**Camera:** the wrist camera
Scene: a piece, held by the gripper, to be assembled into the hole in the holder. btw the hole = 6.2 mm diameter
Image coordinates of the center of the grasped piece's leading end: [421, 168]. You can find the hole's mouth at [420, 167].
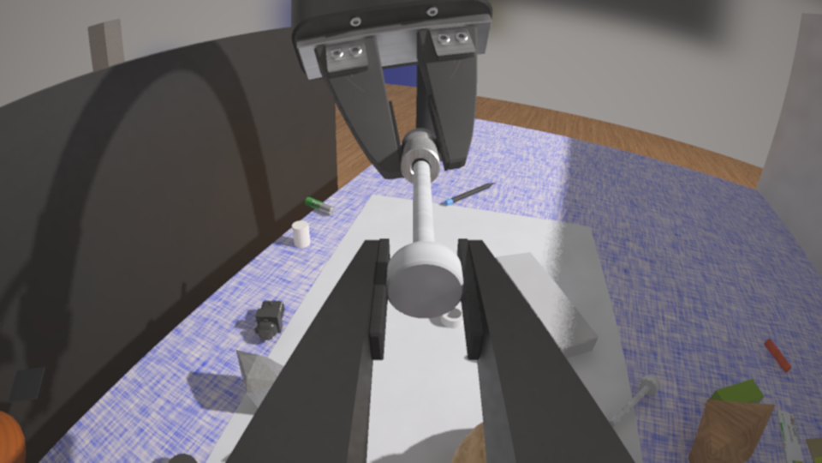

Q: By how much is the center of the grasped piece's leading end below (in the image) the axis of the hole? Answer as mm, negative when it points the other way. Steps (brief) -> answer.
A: Tip at [421, 168], hole at [420, 167]
Gap along the axis ≈ 2.5 mm
Pushed straight in, it lands at [421, 166]
Its miss has a component of 0.4 px toward the top of the picture
Scale that way ≈ 2.93 px/mm
Offset = 0.4 / 2.93 = 0.1 mm
Answer: -0.1
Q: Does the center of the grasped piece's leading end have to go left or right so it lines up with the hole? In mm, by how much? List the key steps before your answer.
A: Tip at [421, 168], hole at [420, 167]
Gap along the axis ≈ 2.5 mm
Pushed straight in, it lands at [421, 166]
Its miss has a component of 0.7 px right
Scale that way ≈ 3.01 px/mm
Offset = 0.7 / 3.01 = 0.2 mm
Answer: 0.2 mm left
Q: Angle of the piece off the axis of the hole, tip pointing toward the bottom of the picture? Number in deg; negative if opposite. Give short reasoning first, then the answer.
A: Tip at [421, 168]
50 mm back along its center line: [424, 264]
If it were straight, that would be at [423, 220]
The difference has a component of 45.3 px toward the bottom of the picture
At about 4.24 px/mm, that's 45.3 / 4.24 = 10.7 mm
Its back end leans asin(10.7 / 50) = 12° that way, so its tip points toward the top of the picture
Answer: -12
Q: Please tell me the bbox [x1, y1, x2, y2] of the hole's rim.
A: [411, 158, 429, 176]
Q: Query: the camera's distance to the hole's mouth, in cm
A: 13.7 cm
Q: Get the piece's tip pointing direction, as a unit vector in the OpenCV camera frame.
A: [0.00, -0.57, 0.82]
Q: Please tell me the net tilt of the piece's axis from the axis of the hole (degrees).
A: 12
